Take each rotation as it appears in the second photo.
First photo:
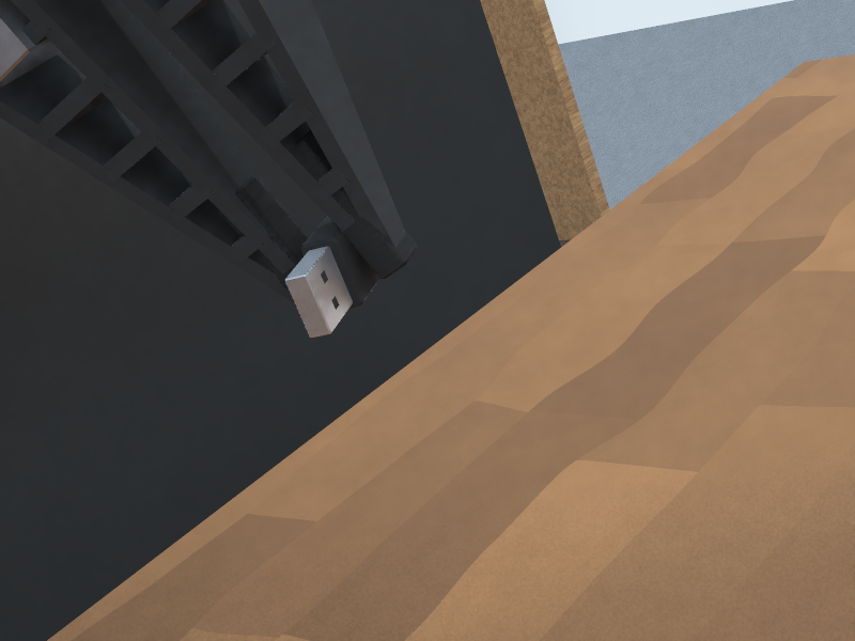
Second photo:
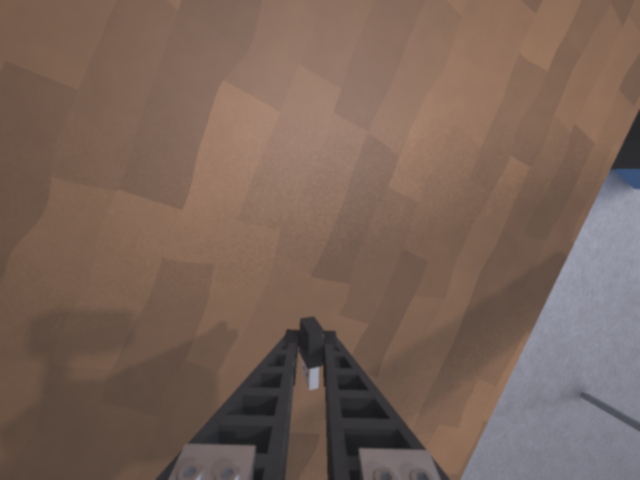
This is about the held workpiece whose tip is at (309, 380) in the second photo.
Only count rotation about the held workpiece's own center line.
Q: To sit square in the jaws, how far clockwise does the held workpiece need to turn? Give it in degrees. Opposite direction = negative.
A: 19.8
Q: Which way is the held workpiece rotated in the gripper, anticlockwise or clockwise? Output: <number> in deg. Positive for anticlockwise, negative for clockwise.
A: 19.8
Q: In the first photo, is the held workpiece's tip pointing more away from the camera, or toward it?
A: toward
